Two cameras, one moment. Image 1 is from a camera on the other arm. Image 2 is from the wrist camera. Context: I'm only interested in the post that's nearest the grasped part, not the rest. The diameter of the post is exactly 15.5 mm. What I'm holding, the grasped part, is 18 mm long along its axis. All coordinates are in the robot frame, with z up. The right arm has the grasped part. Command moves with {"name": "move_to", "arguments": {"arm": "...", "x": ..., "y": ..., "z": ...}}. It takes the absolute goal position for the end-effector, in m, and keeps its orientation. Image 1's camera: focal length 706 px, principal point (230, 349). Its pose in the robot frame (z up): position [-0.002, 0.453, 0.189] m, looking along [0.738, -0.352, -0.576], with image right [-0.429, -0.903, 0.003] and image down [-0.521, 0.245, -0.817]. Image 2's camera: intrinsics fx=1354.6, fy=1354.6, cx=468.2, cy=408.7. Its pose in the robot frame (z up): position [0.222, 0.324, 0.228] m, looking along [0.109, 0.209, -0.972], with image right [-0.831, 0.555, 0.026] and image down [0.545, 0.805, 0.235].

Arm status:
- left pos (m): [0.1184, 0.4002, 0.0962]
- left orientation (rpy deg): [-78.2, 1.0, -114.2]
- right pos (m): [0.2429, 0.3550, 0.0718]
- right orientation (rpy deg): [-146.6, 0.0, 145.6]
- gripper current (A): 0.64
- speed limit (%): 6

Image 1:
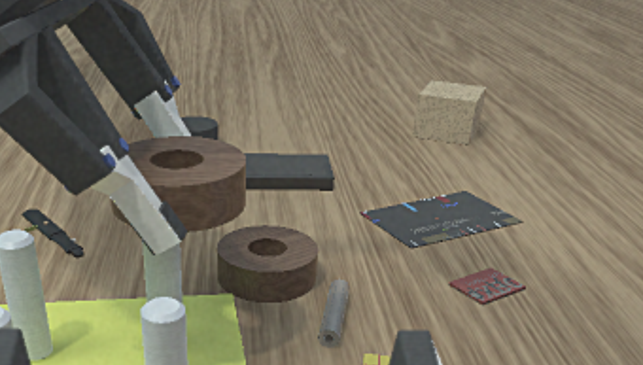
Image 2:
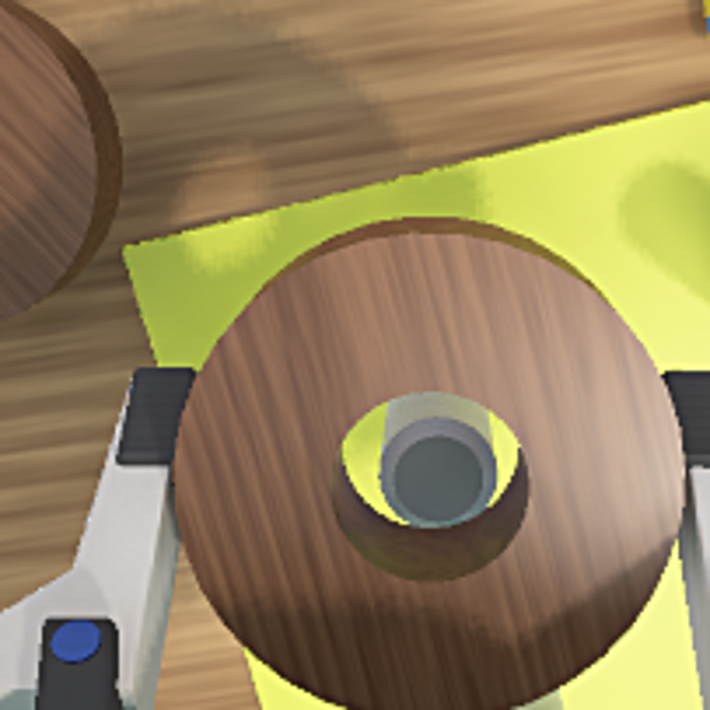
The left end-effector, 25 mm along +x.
{"name": "move_to", "arguments": {"arm": "left", "x": 0.1434, "y": 0.4002, "z": 0.0962}}
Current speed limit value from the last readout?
6%
